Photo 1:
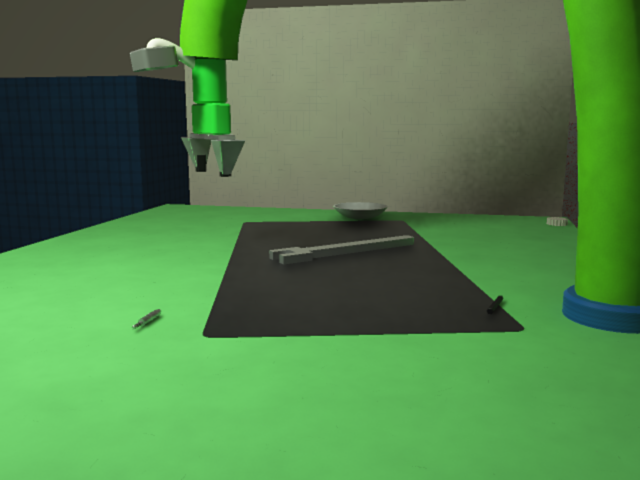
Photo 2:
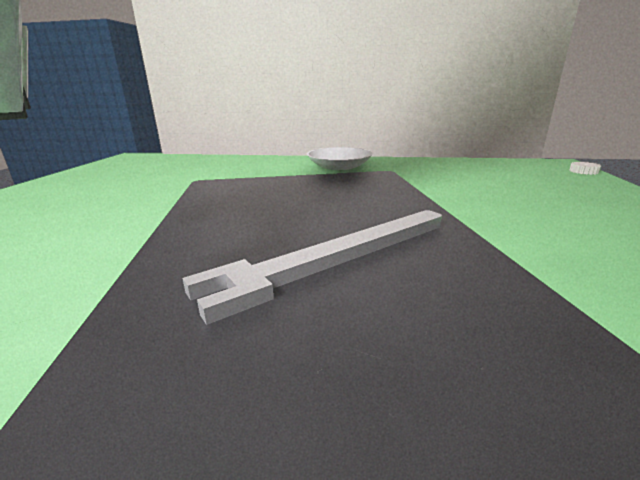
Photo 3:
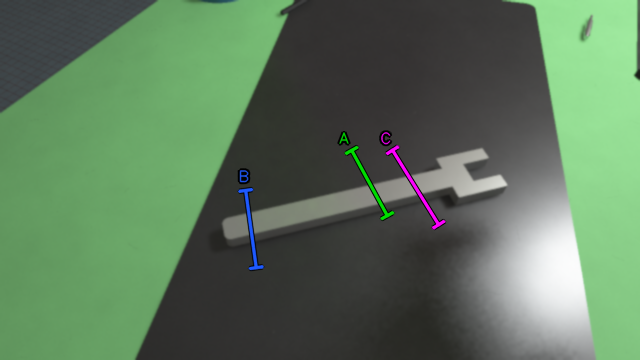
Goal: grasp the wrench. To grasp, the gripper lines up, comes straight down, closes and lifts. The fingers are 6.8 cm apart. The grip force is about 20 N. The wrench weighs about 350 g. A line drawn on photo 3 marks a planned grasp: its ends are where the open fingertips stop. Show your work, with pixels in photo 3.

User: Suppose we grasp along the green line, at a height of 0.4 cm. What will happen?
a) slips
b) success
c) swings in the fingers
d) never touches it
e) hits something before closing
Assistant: Open fingertips: [351, 150] and [387, 215]
Way in: clear.
The fingers overlap it by 0.7 cm from their tips.
Width at the pads: 1.7 cm
Once gripped, the pads press on it head-on.
Weight: about 350 g
Center of mass: [378, 197], 0.1 cm horizontally from the middle of where it's gripped
The pads can hold that.
Answer: b
